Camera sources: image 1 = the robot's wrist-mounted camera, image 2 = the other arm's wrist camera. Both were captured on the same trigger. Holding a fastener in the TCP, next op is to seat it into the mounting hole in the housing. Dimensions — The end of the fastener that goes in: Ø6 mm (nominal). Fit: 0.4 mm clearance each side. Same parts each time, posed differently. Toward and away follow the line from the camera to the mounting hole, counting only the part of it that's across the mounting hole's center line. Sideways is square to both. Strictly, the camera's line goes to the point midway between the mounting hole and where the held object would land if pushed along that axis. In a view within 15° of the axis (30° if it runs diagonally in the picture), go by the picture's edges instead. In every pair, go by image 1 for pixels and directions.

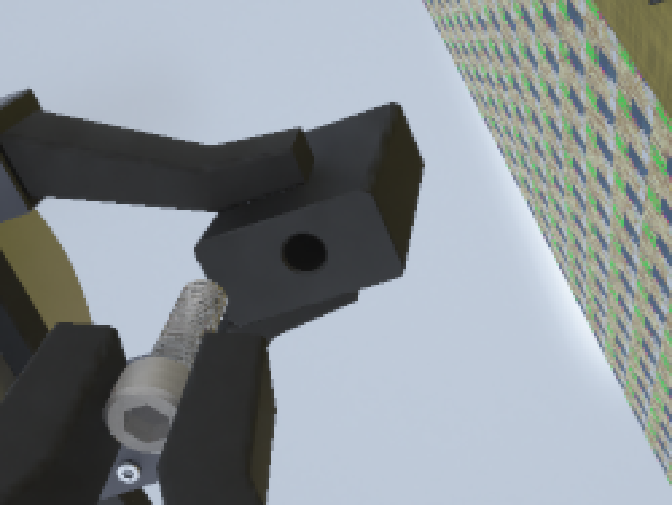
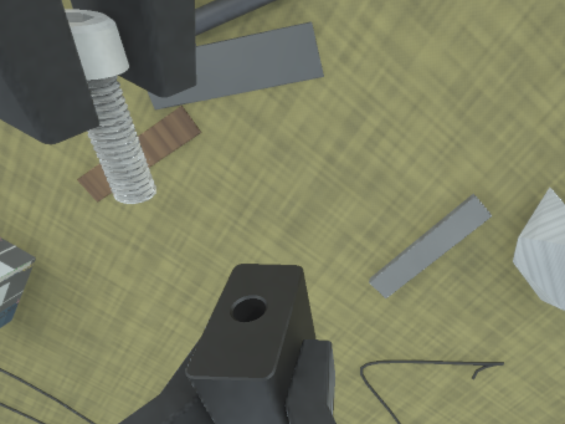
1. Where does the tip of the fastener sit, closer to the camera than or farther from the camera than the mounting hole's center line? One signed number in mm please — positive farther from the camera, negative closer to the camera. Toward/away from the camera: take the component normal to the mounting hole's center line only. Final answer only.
-4.1

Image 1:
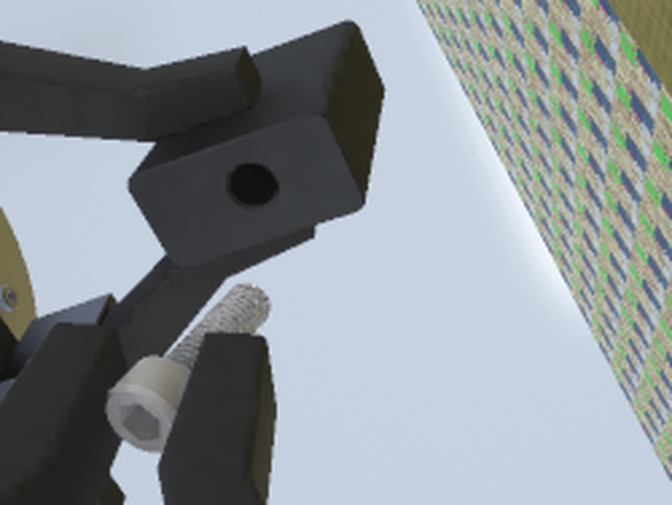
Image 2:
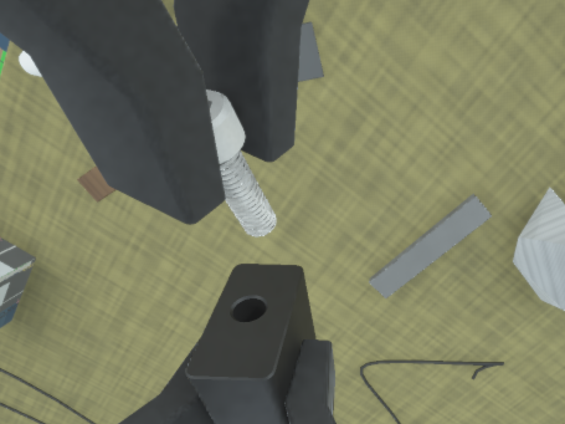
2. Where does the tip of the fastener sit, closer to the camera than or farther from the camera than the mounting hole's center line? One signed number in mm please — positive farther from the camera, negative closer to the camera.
+4.1
